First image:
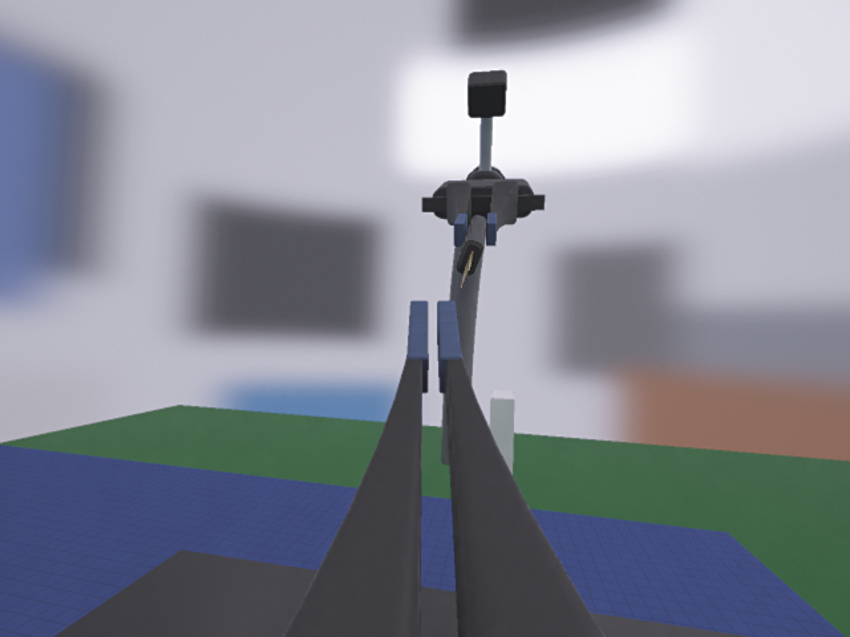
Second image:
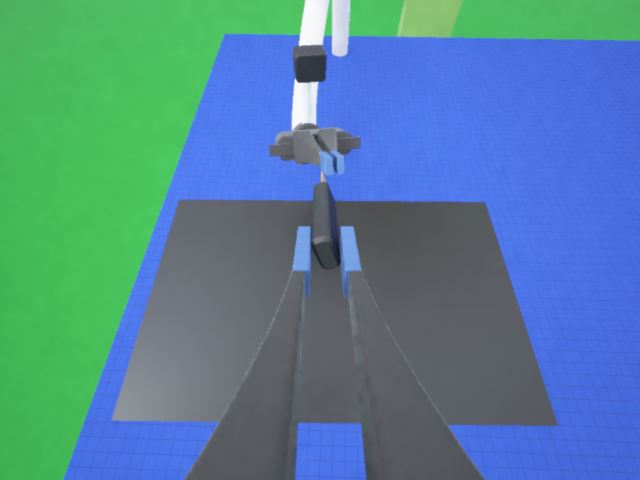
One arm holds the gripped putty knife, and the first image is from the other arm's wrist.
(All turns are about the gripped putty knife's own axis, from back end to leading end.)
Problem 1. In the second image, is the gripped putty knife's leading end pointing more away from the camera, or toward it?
away
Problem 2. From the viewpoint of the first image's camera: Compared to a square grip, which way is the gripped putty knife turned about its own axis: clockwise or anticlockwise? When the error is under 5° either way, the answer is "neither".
clockwise
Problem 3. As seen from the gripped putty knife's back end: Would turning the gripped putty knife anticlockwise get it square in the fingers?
no
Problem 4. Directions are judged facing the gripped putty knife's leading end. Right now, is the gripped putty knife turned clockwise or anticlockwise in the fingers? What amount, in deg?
clockwise, 21°
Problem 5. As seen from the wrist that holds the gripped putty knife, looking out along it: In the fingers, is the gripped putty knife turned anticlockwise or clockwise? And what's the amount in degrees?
anticlockwise, 21°
